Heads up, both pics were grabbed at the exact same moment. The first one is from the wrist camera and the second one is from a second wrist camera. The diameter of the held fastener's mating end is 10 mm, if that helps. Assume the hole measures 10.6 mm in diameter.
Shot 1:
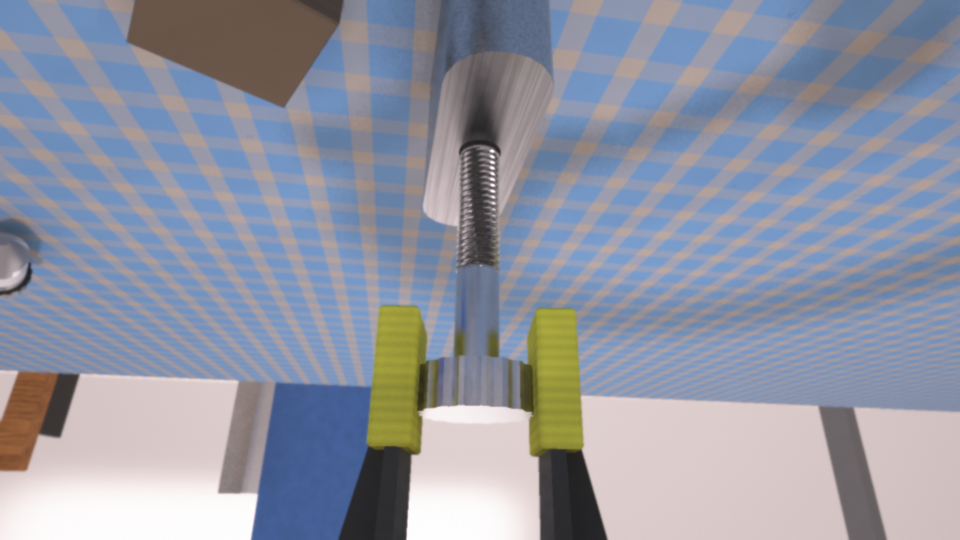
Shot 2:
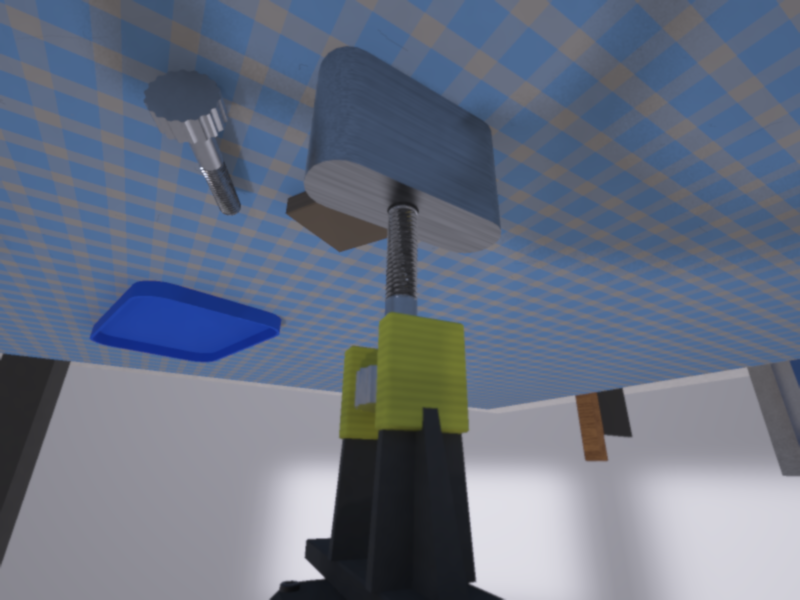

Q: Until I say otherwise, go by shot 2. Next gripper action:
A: It's lined up and straight, so push it straight in.
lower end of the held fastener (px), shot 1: x=479, y=156
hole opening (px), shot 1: x=479, y=152
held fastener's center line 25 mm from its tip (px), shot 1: x=478, y=246
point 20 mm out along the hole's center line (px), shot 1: x=478, y=224
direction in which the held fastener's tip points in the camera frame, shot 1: [0.01, -0.92, 0.40]
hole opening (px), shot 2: x=403, y=211
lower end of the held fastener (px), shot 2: x=402, y=213
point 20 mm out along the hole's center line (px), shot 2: x=402, y=264
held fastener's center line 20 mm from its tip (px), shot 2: x=401, y=267
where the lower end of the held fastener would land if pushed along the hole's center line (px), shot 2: x=402, y=211
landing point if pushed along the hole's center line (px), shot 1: x=479, y=152
